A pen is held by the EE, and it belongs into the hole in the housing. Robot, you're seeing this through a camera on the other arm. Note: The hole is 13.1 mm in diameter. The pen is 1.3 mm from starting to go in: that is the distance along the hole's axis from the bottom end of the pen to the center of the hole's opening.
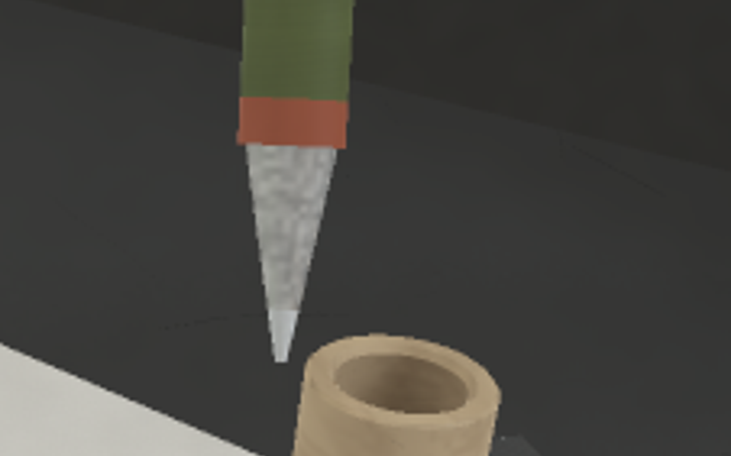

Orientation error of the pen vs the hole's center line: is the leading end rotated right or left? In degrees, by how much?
right, 5 degrees

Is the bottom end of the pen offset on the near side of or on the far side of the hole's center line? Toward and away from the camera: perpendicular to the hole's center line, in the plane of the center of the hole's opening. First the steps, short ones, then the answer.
Leading end at (280, 361), hole at (402, 377)
Gap along the axis ≈ 1.3 mm
Pushed straight in, it lands at (279, 373)
Its miss has a component of 14.3 px to the near side
Scale that way ≈ 4.7 px/mm
Offset = 14.3 / 4.7 = 3.0 mm
Final answer: near side

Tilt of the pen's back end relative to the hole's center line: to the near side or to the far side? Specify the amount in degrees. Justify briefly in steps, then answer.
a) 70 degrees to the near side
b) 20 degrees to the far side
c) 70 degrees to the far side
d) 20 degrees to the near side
If it were straight, the pen would be seen about 63° from end-on
It's seen about 83° from end-on
Its back end leans 83 - 63 = 20° to the far side, so its leading end points to the near side
Final answer: b

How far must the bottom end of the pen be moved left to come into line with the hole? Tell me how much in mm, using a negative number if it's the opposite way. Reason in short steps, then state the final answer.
Leading end at (280, 361), hole at (402, 377)
Gap along the axis ≈ 1.3 mm
Pushed straight in, it lands at (279, 373)
Its miss has a component of 123.0 px left
Scale that way ≈ 10.43 px/mm
Offset = 123.0 / 10.43 = 11.8 mm
Final answer: -11.8

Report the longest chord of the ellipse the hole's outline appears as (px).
135 px

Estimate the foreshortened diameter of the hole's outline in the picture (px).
60 px

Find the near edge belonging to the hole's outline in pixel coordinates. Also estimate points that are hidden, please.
(400, 408)

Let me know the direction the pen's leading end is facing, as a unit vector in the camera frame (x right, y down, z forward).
[-0.04, 0.98, 0.18]

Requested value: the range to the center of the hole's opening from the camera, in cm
17.9 cm

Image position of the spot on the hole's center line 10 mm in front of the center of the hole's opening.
(418, 283)

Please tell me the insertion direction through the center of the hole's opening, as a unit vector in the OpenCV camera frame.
[-0.10, 0.86, 0.51]

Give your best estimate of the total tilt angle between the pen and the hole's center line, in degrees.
20 degrees
